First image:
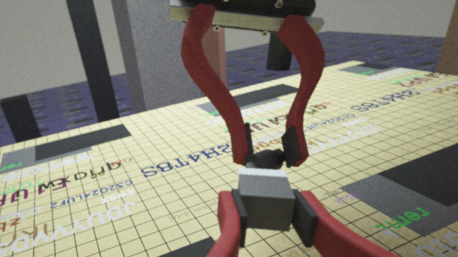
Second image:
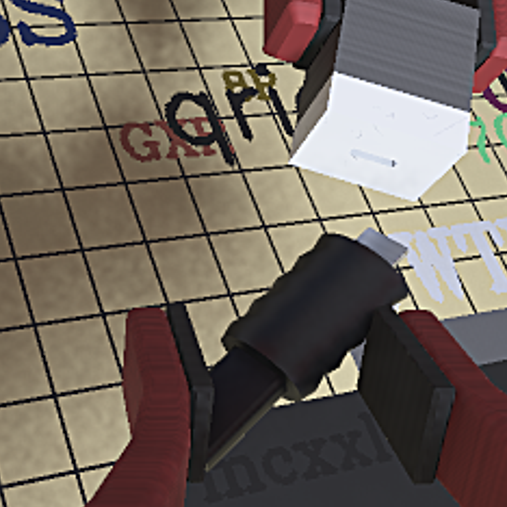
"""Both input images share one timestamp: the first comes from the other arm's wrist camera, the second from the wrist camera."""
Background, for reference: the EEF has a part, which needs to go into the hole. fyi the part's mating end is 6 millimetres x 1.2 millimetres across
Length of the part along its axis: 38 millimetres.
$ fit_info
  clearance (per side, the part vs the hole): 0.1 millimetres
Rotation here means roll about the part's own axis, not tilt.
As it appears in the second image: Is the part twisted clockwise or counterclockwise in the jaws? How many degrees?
counterclockwise, 24.8°
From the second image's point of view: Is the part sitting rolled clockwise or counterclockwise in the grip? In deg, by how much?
counterclockwise, 24.8°
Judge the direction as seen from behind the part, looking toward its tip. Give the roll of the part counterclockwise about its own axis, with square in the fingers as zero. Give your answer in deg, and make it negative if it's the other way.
24.8
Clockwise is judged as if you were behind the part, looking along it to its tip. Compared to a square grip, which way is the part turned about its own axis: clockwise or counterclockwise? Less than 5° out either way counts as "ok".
counterclockwise
